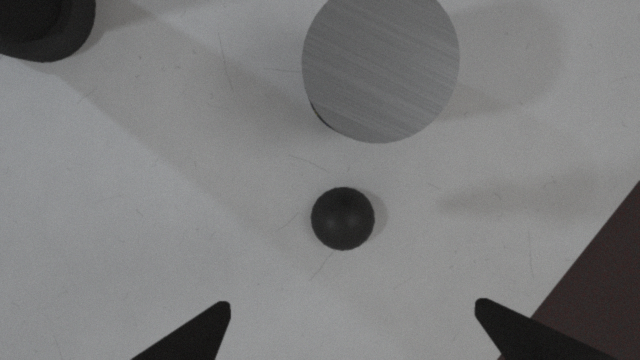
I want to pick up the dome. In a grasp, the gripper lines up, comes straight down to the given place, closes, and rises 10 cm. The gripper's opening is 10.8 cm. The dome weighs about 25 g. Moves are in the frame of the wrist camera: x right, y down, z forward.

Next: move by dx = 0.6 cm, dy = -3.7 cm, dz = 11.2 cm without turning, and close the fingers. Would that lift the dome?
No
